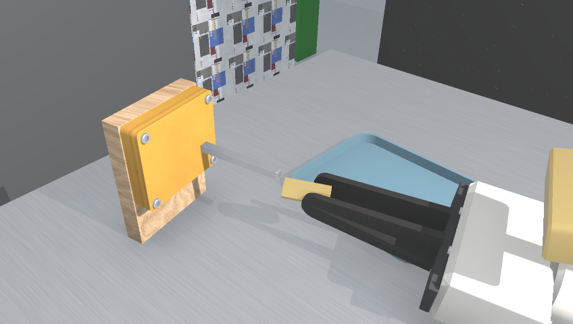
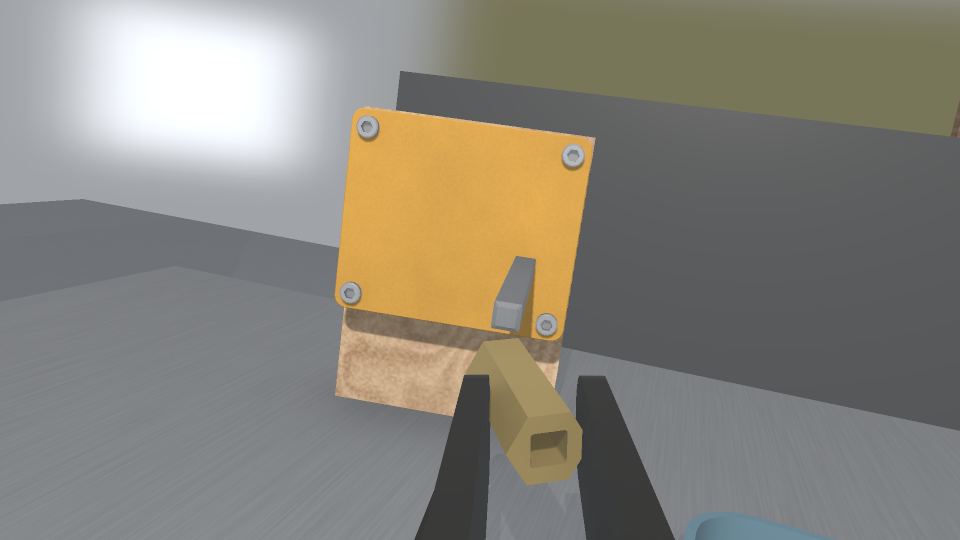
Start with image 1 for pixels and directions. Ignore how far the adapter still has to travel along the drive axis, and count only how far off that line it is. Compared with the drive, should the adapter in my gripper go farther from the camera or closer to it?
It should go closer to the camera.
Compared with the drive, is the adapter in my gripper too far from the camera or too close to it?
It's too far from the camera.
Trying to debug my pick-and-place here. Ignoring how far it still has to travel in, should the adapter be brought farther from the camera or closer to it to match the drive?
Closer
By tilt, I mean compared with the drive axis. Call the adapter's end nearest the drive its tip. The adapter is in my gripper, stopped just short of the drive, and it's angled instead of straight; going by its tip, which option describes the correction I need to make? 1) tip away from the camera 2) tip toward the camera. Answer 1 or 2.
1
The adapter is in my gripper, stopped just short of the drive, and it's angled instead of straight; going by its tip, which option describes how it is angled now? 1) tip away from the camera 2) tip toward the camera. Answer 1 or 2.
2
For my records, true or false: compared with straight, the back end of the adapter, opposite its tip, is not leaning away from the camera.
False
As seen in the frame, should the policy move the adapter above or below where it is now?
Above
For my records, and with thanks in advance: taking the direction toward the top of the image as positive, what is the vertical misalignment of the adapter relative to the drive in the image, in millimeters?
-8 mm
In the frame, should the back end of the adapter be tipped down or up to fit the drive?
down
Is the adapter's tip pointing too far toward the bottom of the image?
Yes
